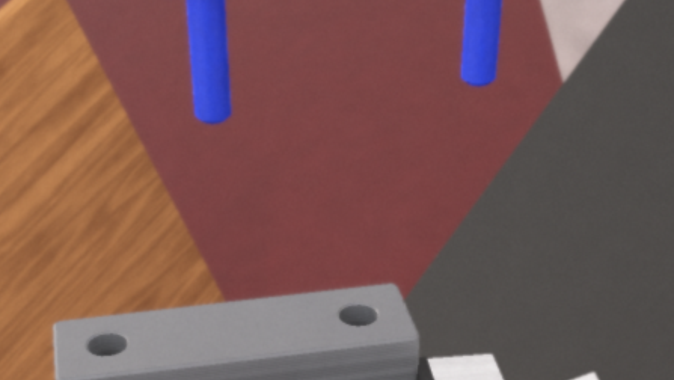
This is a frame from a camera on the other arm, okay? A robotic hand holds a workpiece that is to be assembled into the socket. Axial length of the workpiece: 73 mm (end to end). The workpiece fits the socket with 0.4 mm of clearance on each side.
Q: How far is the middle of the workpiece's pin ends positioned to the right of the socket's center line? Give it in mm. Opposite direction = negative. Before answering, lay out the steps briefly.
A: Tip at (349, 99), socket at (234, 328)
Gap along the axis ≈ 27.9 mm
Pushed straight in, it lands at (348, 307)
Its miss has a component of 114.1 px to the right
Scale that way ≈ 8.06 px/mm
Offset = 114.1 / 8.06 = 14.2 mm
Answer: 14.2
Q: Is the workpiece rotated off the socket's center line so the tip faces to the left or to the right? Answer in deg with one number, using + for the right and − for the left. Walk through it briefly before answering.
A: Tip at (349, 99)
10 mm back along its center line: (349, 11)
If it were straight, that would be at (349, 11)
The difference has a component of 0.0 px to the right
At about 9.35 px/mm, that's 0.0 / 9.35 = 0.0 mm
Its back end leans asin(0.0 / 10) = 0° that way
Answer: 0
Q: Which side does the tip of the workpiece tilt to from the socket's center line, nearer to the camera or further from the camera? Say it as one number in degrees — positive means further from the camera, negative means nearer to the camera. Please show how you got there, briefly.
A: Tip at (349, 99)
10 mm back along its center line: (349, 11)
If it were straight, that would be at (349, 11)
The difference has a component of 0.0 px further from the camera
At about 3.49 px/mm, that's 0.0 / 3.49 = 0.0 mm
Its back end leans asin(0.0 / 10) = 0° that way
Answer: 0
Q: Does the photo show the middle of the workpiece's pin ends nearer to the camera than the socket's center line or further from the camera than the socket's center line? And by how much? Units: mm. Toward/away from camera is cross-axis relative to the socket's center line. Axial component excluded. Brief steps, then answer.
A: Tip at (349, 99), socket at (234, 328)
Gap along the axis ≈ 27.9 mm
Pushed straight in, it lands at (348, 307)
Its miss has a component of 17.9 px further from the camera
Scale that way ≈ 4.54 px/mm
Offset = 17.9 / 4.54 = 3.9 mm
Answer: 3.9 mm further
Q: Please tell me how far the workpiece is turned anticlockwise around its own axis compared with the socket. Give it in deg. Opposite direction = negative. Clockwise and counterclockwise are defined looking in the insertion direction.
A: 6
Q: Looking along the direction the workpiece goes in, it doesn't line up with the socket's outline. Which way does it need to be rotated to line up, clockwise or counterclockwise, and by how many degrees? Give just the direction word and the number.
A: clockwise 6
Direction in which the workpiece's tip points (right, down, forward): [0.01, 0.79, 0.61]
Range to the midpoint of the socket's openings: 15.4 cm
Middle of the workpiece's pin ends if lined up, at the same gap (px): (221, 117)
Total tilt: 0 degrees
